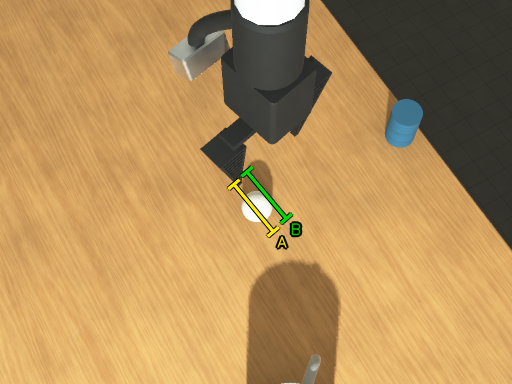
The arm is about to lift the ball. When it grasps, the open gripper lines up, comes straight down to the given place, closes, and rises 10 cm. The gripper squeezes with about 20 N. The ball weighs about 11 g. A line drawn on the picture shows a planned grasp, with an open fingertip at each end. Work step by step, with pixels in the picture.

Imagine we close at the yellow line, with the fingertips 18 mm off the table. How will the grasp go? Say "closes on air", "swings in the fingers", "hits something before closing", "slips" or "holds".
Open fingertips: [234, 184] and [273, 231]
Way in: clear.
The fingers overlap it by 14 mm from their tips.
Width at the pads: 31 mm
Once gripped, the pads press on it about 15° from head-on.
Weight: about 11 g
Center of mass: [256, 206], 4 mm horizontally from the middle of where it's gripped
The pads can hold that.
Answer: holds
